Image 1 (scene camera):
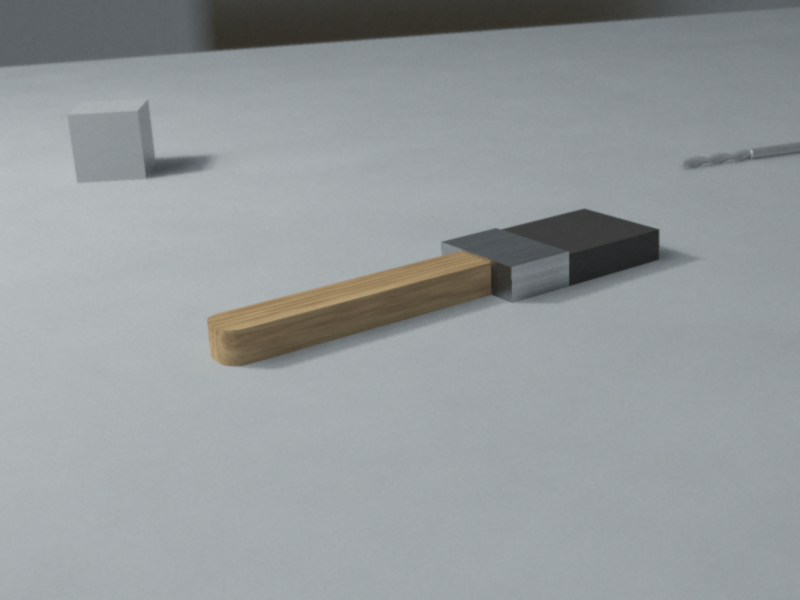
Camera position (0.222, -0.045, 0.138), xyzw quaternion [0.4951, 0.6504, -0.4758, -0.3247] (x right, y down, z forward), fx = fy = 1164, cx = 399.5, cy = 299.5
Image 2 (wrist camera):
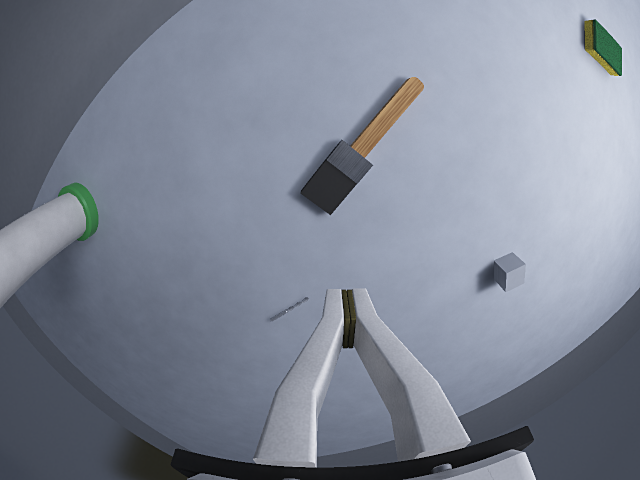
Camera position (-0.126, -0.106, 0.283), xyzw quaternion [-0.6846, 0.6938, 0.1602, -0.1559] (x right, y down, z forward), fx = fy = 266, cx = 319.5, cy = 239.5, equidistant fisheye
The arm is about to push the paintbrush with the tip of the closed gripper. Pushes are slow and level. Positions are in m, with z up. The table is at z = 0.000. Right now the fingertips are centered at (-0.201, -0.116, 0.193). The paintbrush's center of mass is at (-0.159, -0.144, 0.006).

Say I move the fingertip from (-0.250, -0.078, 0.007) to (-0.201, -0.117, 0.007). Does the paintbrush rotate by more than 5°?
No
